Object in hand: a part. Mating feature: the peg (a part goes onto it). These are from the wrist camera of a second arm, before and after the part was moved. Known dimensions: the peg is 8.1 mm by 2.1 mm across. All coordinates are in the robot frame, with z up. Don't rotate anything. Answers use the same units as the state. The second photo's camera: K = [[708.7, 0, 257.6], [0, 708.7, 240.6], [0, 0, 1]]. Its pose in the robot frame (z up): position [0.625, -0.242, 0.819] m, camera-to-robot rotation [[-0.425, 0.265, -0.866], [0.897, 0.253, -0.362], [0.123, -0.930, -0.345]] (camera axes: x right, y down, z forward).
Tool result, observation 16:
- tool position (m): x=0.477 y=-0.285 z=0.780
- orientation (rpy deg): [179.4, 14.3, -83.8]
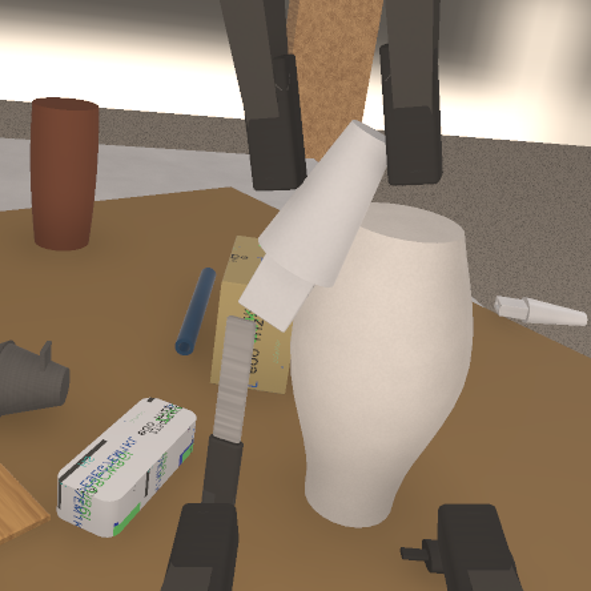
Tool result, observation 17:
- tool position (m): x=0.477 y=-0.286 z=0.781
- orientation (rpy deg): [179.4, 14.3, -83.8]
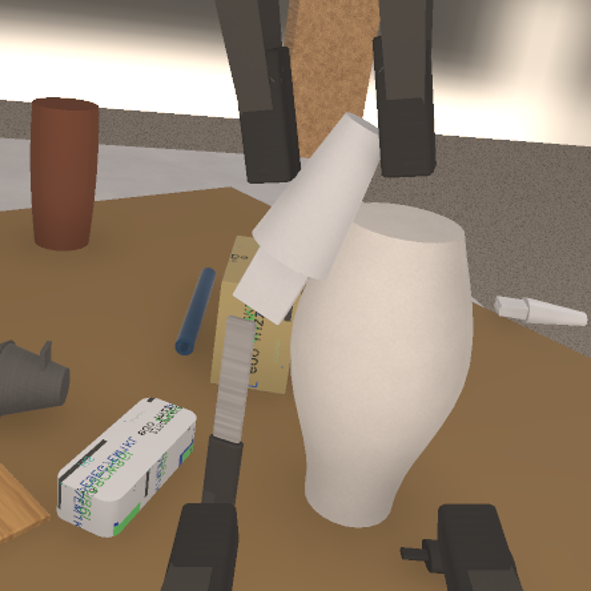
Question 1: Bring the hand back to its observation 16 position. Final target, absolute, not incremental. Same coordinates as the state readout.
x=0.477 y=-0.285 z=0.780
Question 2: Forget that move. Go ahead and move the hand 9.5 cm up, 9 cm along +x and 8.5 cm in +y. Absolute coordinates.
x=0.567 y=-0.201 z=0.876
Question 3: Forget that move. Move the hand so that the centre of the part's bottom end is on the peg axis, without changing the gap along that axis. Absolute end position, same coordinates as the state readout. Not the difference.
x=0.472 y=-0.292 z=0.781
